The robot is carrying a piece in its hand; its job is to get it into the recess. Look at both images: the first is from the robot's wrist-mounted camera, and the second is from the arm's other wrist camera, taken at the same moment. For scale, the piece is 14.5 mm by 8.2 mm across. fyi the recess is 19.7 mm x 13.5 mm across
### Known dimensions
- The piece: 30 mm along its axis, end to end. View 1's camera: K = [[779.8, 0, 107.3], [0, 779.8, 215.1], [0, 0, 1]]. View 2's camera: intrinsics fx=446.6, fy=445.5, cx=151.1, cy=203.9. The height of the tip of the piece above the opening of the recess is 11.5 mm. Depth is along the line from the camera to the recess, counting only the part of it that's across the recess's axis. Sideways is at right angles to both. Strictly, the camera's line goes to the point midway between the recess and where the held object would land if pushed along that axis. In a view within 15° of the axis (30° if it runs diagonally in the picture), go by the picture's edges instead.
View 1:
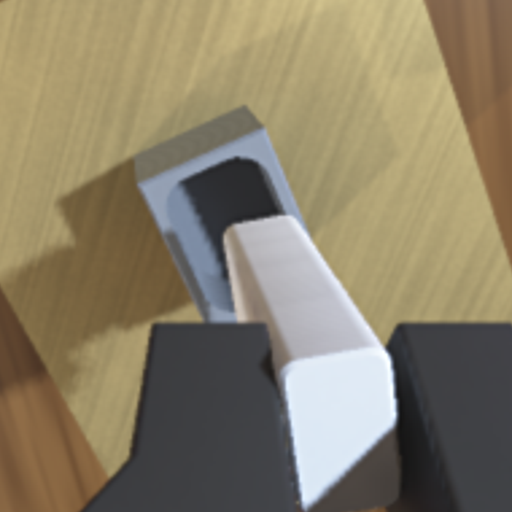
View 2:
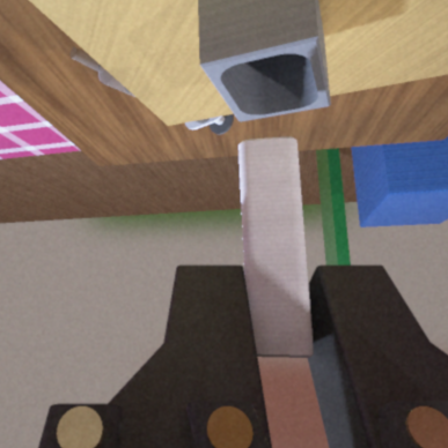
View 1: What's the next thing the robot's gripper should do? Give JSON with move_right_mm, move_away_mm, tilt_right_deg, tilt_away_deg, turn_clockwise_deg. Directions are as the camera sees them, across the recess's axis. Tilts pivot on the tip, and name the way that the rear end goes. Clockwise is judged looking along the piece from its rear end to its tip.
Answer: {"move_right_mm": -1.3, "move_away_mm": -1.2, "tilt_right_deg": 0, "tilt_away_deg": 0, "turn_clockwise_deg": -14}
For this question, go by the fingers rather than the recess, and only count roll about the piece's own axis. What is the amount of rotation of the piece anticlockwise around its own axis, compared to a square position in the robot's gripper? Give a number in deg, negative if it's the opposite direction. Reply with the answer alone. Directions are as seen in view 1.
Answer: 12
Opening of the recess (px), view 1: (236, 237)
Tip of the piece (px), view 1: (267, 278)
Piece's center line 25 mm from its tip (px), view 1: (326, 403)
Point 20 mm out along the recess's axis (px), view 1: (266, 307)
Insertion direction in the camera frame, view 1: [0.00, -0.33, 0.94]
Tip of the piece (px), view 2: (265, 153)
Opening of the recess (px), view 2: (271, 88)
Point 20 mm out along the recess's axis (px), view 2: (279, 206)
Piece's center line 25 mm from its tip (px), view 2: (275, 316)
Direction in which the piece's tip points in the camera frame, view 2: [0.00, -0.97, 0.22]
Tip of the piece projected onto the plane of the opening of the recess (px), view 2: (261, 87)
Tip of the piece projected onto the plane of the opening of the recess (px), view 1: (249, 241)
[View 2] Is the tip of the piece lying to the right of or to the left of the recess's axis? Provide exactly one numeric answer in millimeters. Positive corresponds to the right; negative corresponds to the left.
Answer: -1.5
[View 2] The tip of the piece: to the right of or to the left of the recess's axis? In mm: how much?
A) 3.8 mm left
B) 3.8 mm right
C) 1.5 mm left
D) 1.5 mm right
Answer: C
